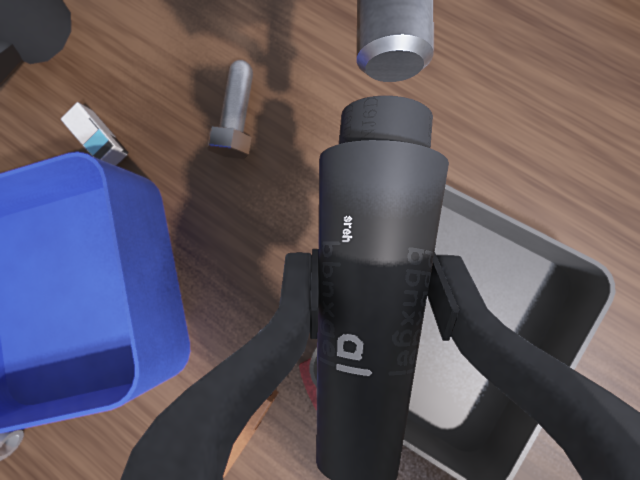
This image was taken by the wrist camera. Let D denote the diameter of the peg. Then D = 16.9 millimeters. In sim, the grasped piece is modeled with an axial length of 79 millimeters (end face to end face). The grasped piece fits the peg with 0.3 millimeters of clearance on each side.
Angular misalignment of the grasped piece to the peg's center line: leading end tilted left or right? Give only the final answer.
Right
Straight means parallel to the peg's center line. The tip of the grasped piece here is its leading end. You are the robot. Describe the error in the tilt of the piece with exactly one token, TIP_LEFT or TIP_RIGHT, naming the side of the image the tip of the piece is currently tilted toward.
TIP_RIGHT
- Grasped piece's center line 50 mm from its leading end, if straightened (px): (386, 332)
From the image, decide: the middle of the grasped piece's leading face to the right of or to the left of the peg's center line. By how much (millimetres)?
Left, 1.8 mm
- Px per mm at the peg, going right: 4.6
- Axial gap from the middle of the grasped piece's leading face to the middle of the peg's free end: 9.2 mm
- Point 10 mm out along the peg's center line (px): (394, 110)
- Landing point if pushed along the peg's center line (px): (386, 79)
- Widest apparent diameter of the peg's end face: 59 px
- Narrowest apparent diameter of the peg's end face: 31 px
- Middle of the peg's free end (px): (394, 67)
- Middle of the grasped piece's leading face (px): (386, 116)
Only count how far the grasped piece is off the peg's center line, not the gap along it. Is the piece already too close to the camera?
No
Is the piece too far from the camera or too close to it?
Too far from the camera, by 5.1 mm.
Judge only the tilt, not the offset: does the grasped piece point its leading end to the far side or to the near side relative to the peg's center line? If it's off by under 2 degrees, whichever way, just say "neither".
neither
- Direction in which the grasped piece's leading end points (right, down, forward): [0.10, -0.99, 0.09]
